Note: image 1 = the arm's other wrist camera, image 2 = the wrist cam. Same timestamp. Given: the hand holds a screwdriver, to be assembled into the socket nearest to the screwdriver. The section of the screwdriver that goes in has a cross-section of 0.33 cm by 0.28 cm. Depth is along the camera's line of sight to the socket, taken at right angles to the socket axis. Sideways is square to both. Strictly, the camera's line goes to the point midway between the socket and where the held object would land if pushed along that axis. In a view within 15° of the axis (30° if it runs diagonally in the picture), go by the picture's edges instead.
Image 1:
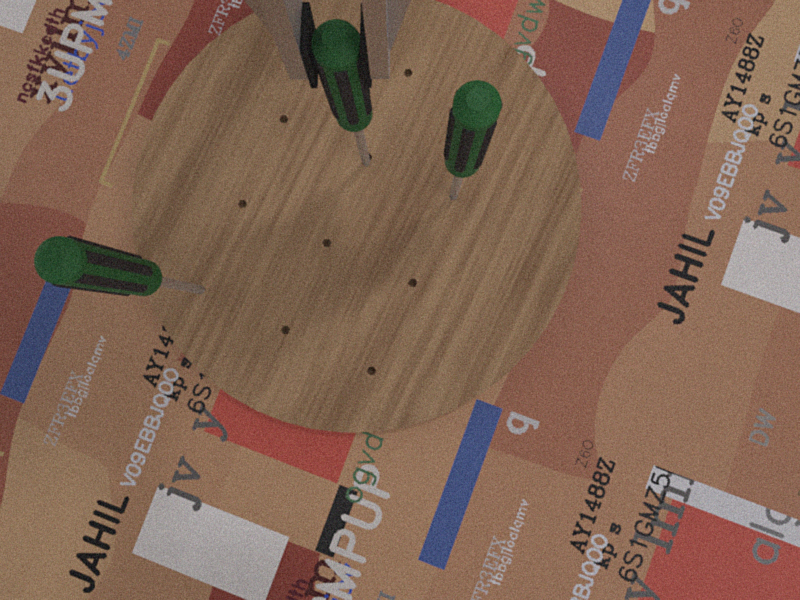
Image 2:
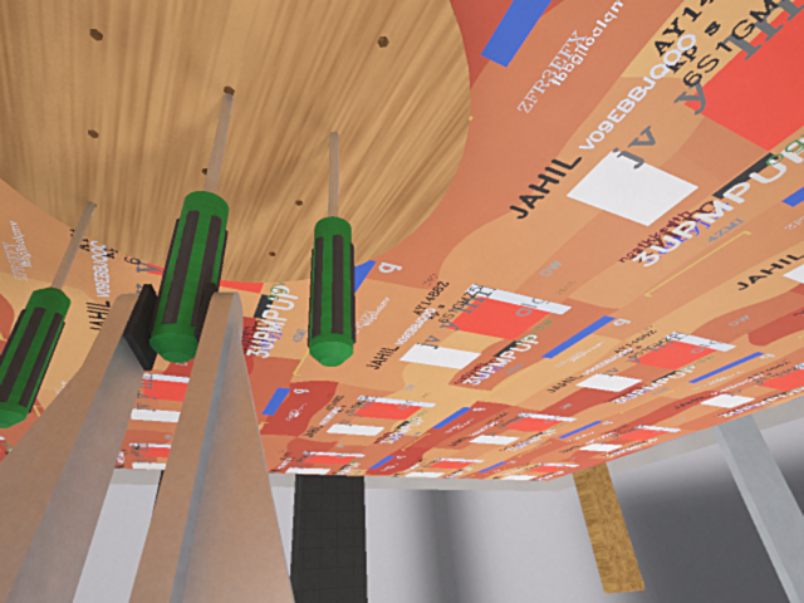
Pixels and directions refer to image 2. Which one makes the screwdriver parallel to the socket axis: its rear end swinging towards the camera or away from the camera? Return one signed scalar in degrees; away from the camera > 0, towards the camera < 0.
0

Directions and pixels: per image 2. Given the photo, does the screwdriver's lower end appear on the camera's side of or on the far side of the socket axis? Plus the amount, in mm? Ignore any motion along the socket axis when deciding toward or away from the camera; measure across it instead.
2 mm to the far side

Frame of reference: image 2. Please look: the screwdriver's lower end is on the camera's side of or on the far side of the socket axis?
Far side

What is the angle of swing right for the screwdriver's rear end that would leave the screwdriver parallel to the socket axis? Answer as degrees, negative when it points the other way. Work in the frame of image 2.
-1
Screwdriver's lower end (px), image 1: [366, 162]
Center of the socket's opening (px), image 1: [367, 157]
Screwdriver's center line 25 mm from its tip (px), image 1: [360, 140]
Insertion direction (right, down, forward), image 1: [0.03, 0.06, 1.00]
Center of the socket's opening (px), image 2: [229, 90]
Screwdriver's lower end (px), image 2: [229, 97]
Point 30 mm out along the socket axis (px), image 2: [214, 153]
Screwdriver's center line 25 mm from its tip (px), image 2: [218, 148]
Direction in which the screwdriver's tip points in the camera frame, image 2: [-0.09, -0.84, 0.54]
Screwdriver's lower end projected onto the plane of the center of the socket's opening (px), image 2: [229, 97]
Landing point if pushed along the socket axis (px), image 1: [366, 162]
